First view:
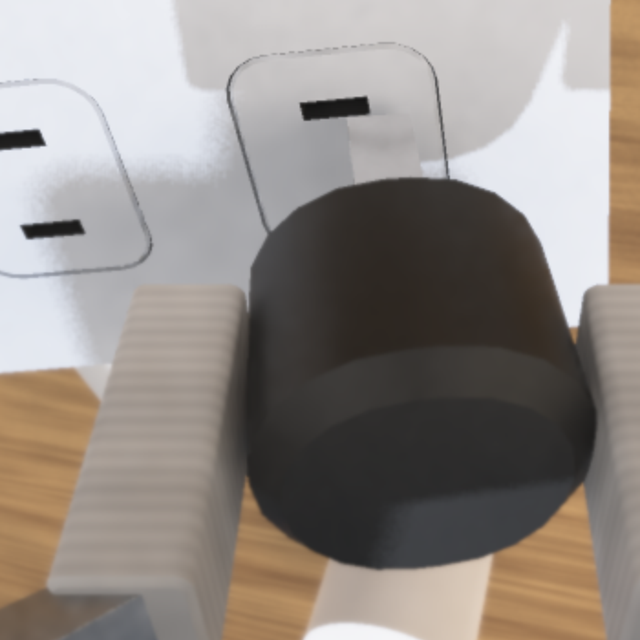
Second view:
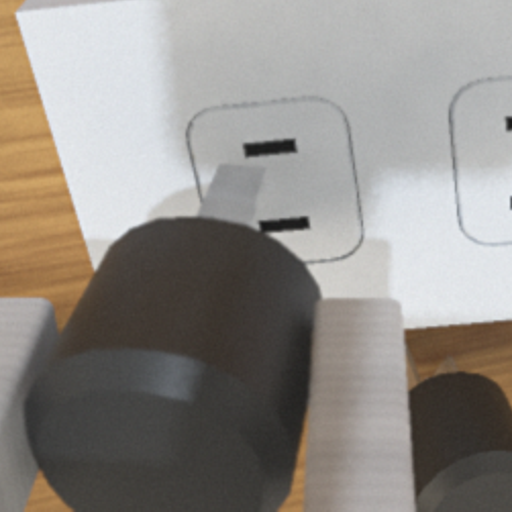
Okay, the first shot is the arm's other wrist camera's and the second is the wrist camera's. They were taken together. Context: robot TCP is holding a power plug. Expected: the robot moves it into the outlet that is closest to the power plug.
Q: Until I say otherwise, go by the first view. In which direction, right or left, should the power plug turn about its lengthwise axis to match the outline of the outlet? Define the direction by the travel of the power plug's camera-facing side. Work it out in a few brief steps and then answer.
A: Across its tip, its midline runs from [349, 172] to [409, 167]
Matched to the outlet, that would run from [349, 175] to [409, 164]
So it's rolled about 7° right
=> left

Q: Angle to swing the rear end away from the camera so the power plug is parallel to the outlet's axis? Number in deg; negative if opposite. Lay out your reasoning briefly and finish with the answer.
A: If it were straight, the power plug would be seen about 38° from end-on
It's seen about 37° from end-on
Its rear end leans 38 - 37 = 1° toward the camera, so its tip points away from the camera
=> 1

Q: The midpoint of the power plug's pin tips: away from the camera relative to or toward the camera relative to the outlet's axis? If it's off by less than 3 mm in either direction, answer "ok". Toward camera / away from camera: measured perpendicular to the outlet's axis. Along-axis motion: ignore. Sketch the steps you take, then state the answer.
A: The first view: tip at [379, 169], outlet at [345, 157]
The second view: tip at [246, 207], outlet at [277, 187]
Let g be the gap along the axis, d the offset away from the first view's camera, and s the offset to the right in the first view
s ≈ 3.7 mm
In the first view it looks 1.0 mm out along the axis: 0.61 g + 0.79 d - 0.02 s = 1.0
In the second view it looks 3.2 mm out along the axis: 0.58 g - 0.81 d + 0.05 s = 3.2
Solving: g = 3.4 mm, d = -1.3 mm
=> ok

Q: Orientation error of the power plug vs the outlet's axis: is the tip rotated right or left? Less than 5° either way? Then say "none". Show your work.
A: Tip at [379, 169]
30 mm back along its center line: [414, 390]
If it were straight, that would be at [370, 397]
The difference has a component of 43.3 px right
At about 12.24 px/mm, that's 43.3 / 12.24 = 3.5 mm
Its rear end leans asin(3.5 / 30) = 7° that way, so its tip points left
=> left
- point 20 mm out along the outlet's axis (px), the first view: [333, 288]
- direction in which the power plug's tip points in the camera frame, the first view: [-0.12, -0.63, 0.77]
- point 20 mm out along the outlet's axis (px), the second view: [263, 288]
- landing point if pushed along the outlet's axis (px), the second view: [249, 192]
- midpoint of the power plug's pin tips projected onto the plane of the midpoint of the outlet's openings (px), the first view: [380, 150]

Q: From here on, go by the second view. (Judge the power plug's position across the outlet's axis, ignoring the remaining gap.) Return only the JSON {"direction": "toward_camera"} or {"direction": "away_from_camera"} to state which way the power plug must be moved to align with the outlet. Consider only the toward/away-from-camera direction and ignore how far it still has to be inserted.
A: {"direction": "toward_camera"}

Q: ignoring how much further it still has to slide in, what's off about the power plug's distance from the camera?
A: it's too far
